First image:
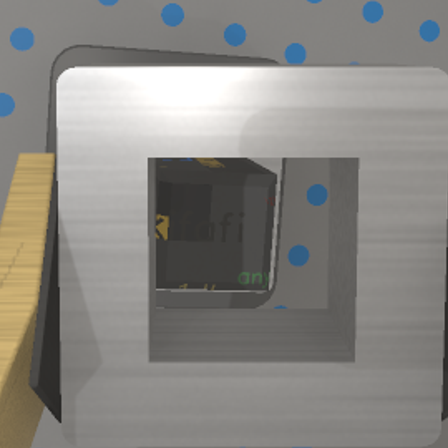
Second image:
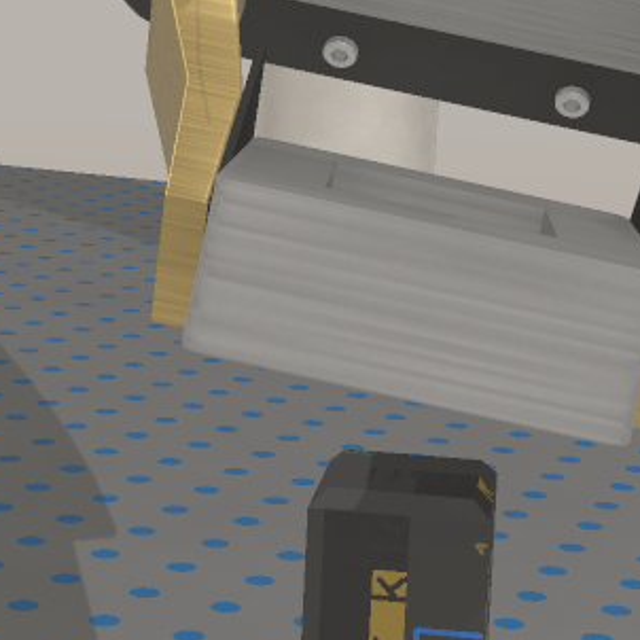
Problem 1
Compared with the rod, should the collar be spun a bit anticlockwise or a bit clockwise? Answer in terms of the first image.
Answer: clockwise
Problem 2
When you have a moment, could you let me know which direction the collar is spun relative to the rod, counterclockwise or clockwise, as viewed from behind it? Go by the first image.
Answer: Counterclockwise
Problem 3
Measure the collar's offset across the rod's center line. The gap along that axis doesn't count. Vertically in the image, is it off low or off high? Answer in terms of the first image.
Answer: High
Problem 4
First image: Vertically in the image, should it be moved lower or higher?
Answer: Lower
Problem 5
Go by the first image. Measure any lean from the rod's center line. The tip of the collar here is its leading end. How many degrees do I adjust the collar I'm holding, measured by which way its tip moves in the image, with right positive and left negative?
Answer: -9°
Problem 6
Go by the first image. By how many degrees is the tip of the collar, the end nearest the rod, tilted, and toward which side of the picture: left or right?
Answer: 9° to the right
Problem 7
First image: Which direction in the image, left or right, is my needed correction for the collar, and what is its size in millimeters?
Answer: Left, 0.7 mm
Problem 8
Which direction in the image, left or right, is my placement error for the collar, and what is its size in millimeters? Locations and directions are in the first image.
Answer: Right, 0.7 mm
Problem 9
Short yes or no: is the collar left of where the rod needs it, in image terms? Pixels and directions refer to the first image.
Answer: No
